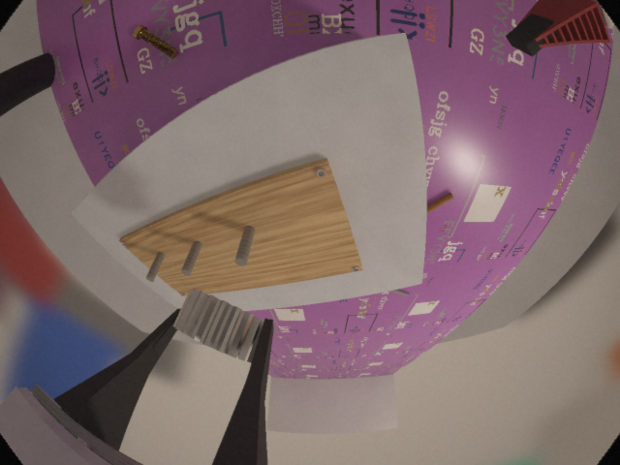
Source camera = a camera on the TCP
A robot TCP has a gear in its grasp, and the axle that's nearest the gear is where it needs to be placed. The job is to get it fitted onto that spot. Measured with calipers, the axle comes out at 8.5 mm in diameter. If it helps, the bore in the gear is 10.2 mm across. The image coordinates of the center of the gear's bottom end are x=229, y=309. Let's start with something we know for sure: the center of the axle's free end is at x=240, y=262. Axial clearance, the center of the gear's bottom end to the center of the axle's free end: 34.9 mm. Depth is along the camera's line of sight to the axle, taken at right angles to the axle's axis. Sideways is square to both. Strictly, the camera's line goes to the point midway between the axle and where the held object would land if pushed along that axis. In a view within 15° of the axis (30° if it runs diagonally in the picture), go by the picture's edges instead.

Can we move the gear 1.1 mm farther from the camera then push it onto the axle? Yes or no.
No. Swing the gear's tail end 11° right and 15° closer to the camera, pivoting on its leading end. Then make that move, and push it straight on.
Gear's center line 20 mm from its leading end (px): x=215, y=340
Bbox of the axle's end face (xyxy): [234, 258, 247, 266]
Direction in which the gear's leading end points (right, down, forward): [0.30, -0.79, 0.53]
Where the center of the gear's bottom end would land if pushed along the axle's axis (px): x=240, y=261
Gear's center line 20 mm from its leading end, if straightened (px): x=222, y=341
